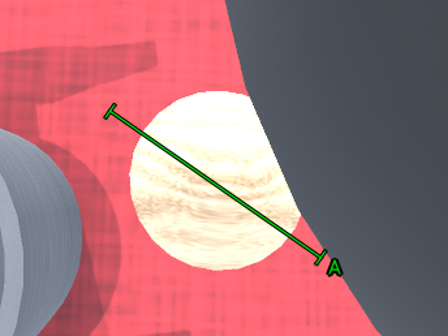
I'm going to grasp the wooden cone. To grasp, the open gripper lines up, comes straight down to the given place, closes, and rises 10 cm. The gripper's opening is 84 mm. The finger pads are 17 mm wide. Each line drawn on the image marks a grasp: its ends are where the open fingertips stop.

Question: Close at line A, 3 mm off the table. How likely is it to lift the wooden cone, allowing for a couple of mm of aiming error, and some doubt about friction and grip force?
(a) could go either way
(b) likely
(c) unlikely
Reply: c
